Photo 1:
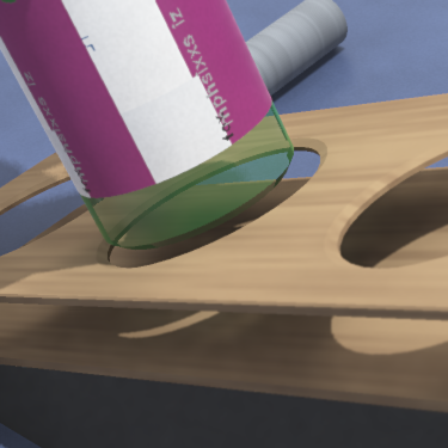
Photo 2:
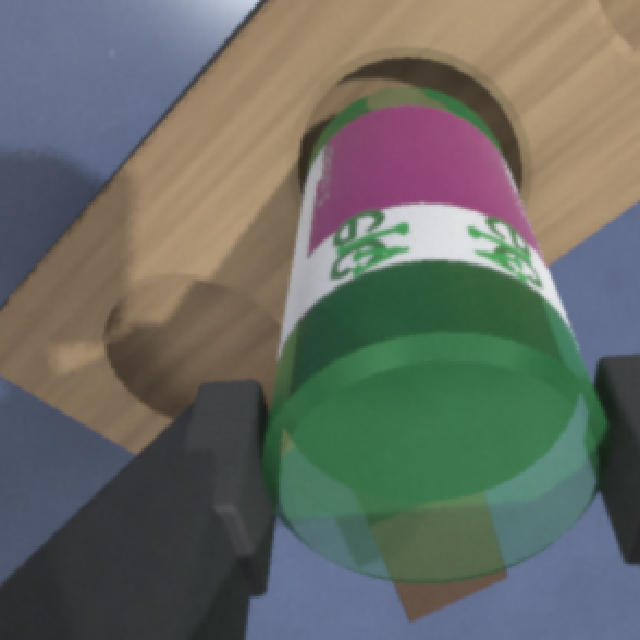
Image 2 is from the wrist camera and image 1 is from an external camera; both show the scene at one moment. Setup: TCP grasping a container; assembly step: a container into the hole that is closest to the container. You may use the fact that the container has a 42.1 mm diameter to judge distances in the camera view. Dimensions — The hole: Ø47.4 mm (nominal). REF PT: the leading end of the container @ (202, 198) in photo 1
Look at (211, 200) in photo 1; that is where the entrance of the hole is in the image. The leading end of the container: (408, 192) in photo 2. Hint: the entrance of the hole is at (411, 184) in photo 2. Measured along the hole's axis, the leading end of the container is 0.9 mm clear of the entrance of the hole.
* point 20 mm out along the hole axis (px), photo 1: (166, 112)
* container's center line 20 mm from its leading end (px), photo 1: (158, 111)
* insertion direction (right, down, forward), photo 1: [0.40, 0.84, 0.38]
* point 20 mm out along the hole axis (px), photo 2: (412, 227)
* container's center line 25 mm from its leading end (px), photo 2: (414, 248)
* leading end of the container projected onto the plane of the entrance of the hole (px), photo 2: (408, 191)
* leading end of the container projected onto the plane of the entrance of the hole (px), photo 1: (204, 202)
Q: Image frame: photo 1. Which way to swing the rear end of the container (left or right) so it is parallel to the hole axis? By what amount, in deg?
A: 0 degrees
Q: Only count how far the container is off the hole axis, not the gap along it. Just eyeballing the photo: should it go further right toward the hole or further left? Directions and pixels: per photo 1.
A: It should go further right.
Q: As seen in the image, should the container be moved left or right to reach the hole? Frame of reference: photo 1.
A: Right
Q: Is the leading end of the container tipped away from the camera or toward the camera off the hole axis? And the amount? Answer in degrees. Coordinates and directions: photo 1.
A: 2 degrees away
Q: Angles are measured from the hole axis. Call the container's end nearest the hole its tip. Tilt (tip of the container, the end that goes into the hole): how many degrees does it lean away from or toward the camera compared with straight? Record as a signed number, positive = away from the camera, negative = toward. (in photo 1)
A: 2°
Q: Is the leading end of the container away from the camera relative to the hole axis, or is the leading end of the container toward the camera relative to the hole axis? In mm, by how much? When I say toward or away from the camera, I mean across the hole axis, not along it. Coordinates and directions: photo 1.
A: 1 mm away
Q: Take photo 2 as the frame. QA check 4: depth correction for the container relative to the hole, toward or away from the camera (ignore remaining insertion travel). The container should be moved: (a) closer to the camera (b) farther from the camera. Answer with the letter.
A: a
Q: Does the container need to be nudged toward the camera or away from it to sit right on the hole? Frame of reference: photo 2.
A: Toward it
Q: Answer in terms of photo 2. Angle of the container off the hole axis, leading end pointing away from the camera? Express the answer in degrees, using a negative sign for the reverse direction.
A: +1
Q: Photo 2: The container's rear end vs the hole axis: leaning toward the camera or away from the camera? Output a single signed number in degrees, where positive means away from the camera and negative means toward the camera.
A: -1
